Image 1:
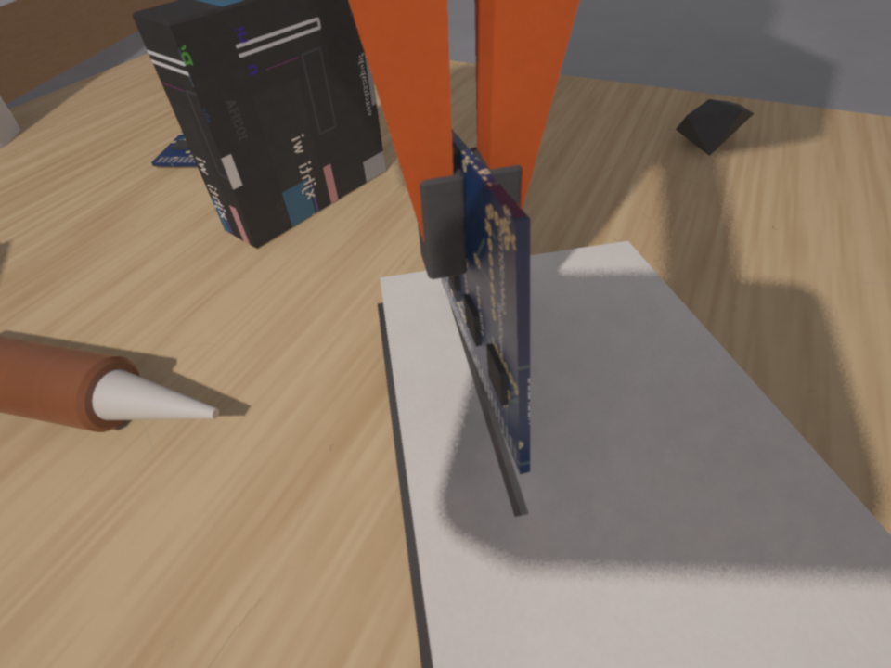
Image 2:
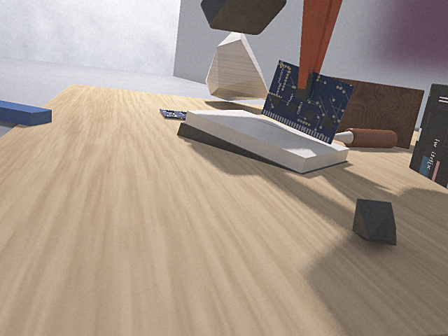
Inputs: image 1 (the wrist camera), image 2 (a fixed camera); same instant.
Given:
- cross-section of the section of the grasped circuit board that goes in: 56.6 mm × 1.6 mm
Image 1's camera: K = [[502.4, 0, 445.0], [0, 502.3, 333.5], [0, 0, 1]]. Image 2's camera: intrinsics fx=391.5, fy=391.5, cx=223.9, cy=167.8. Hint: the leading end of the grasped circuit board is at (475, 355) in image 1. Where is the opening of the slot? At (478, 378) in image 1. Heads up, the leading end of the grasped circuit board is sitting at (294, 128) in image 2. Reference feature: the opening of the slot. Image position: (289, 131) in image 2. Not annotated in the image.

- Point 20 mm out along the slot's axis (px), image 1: (476, 293)
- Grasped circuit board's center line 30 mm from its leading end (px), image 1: (462, 205)
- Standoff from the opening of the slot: 3 mm
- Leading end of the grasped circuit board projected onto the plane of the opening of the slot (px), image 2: (293, 133)
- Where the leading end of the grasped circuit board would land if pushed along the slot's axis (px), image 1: (475, 368)
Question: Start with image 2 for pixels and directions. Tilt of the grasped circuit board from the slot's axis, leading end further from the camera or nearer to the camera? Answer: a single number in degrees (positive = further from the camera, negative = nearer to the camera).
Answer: 0
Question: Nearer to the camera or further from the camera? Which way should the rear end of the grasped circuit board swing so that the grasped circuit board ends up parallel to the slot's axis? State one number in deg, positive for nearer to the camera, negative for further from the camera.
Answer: 0
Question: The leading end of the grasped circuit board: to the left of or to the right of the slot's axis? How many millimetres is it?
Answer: Right, 2 mm
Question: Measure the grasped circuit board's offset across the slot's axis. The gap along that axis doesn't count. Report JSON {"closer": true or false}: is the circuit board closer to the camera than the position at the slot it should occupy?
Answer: {"closer": true}
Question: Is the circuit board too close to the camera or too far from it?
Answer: Too close
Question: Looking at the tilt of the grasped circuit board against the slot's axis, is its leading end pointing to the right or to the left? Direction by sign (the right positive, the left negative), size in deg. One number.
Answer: -5
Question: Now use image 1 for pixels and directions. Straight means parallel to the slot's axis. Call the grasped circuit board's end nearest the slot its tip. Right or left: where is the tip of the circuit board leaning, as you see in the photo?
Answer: right
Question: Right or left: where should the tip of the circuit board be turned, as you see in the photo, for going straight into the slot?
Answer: left
